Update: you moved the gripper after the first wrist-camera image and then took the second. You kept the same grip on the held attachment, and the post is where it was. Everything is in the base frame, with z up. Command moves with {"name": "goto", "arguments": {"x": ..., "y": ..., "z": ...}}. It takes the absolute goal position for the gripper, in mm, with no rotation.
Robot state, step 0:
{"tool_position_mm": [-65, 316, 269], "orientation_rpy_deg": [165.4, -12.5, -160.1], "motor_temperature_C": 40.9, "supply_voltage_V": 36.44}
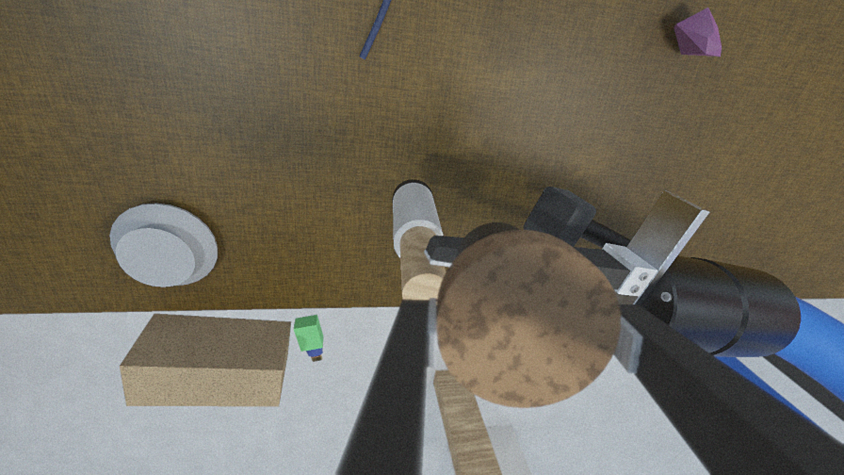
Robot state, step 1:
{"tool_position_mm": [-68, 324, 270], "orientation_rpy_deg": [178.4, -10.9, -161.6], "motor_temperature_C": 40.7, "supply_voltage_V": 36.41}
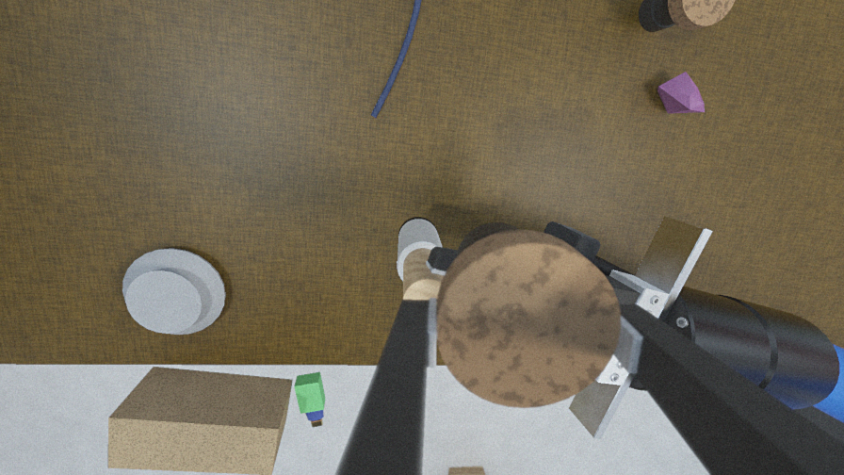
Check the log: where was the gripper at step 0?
[-65, 316, 269]
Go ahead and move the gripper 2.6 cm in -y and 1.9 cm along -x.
{"name": "goto", "arguments": {"x": -87, "y": 298, "z": 270}}
